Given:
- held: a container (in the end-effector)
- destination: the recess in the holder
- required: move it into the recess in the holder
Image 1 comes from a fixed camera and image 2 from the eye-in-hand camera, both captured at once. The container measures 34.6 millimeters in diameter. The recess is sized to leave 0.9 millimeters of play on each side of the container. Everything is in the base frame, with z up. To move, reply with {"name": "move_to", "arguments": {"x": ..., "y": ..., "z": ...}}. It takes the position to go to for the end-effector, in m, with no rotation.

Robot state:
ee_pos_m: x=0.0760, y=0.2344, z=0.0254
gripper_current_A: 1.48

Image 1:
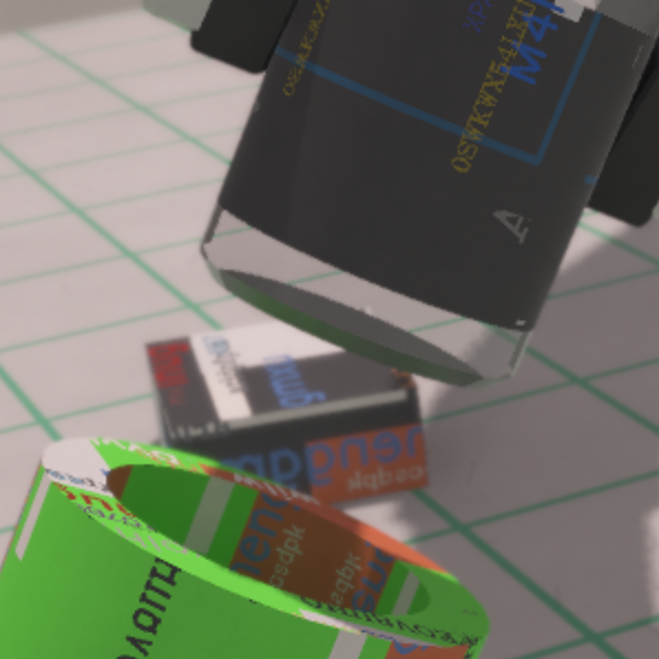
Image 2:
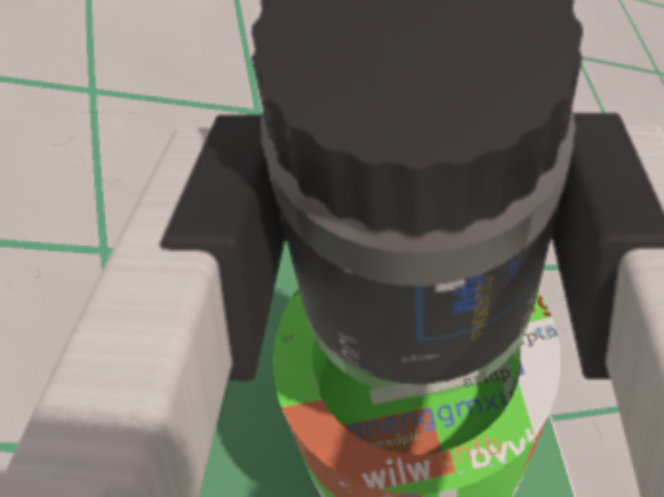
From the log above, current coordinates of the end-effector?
x=0.0760, y=0.2344, z=0.0254

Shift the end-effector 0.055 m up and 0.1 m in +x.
{"name": "move_to", "arguments": {"x": 0.1760, "y": 0.2344, "z": 0.0804}}
